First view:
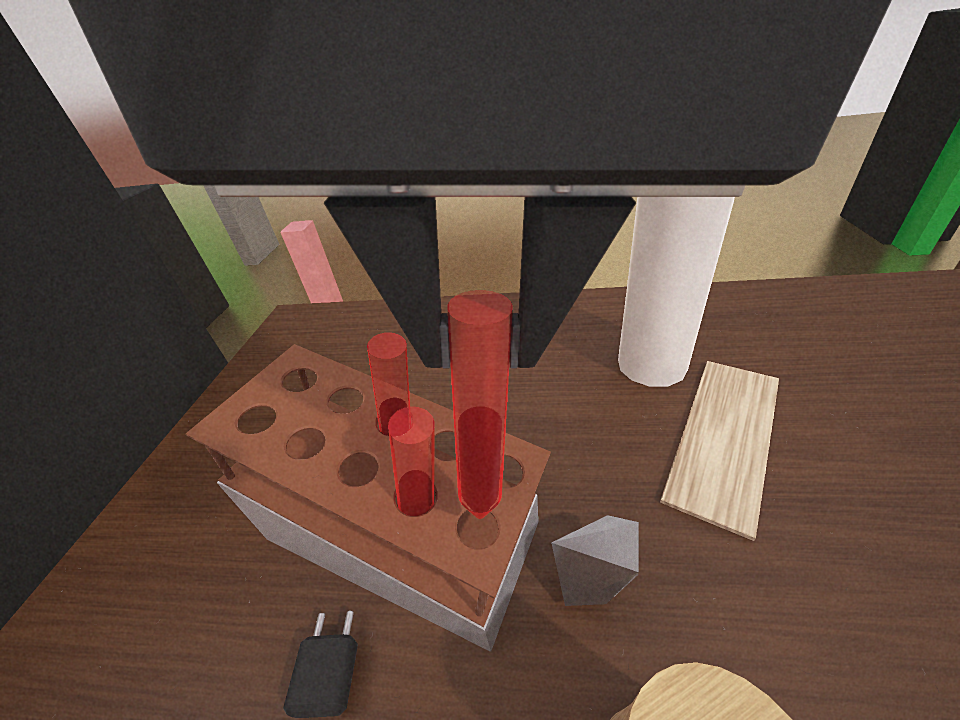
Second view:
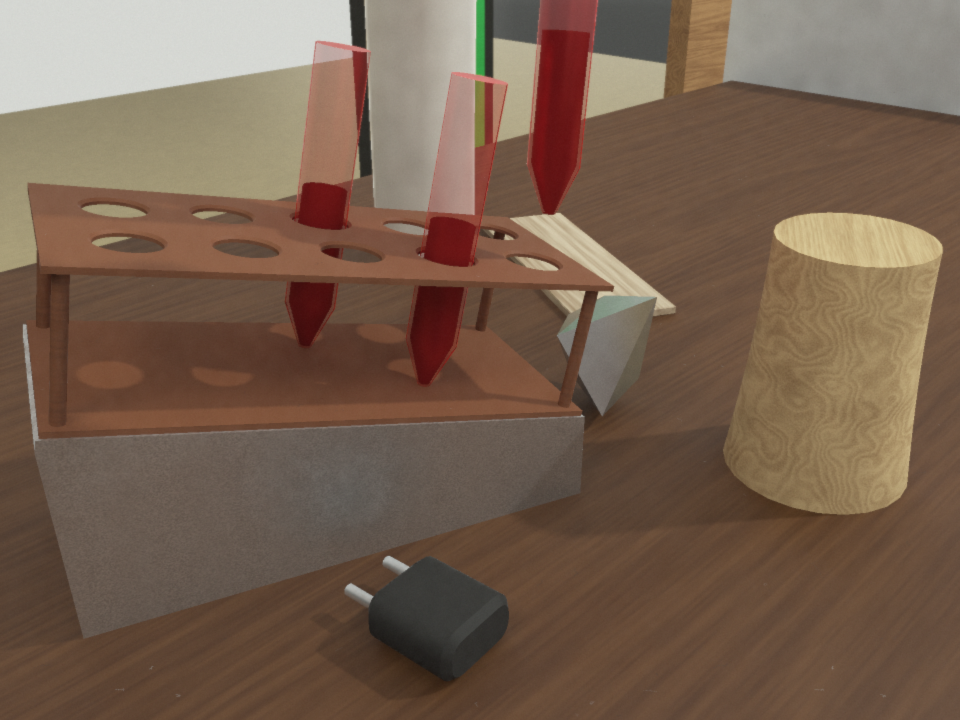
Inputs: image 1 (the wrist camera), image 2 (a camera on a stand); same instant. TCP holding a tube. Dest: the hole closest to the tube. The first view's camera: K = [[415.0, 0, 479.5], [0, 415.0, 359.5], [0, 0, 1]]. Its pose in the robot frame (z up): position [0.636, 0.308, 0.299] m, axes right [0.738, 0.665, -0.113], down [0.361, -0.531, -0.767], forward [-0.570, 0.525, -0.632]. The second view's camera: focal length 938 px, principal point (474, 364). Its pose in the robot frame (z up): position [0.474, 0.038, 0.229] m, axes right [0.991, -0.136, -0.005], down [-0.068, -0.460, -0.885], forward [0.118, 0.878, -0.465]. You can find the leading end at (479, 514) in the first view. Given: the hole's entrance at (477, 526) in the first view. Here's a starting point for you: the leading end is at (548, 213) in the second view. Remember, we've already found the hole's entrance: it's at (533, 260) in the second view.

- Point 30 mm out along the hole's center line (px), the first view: (482, 498)
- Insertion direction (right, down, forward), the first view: [-0.08, 0.71, 0.70]
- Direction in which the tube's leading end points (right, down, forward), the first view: [0.00, 0.78, 0.63]
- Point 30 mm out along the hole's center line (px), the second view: (549, 184)
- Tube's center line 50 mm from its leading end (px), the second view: (561, 76)
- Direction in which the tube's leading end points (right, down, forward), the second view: [-0.06, 0.92, 0.38]
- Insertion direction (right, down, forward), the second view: [-0.19, 0.91, 0.38]
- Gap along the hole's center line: 20 mm
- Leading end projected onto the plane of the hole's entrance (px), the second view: (538, 262)
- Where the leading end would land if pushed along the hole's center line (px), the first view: (476, 531)

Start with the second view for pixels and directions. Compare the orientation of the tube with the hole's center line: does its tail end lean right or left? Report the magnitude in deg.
Left, 7°

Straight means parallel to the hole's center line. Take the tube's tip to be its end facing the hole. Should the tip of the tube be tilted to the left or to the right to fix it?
The tip should be tilted to the left.

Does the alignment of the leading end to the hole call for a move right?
No

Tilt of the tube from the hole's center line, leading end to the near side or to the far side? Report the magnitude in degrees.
Far side, 1°

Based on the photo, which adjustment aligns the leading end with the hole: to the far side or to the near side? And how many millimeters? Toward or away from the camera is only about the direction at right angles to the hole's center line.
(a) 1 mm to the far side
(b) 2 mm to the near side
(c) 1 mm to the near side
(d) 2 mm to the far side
d
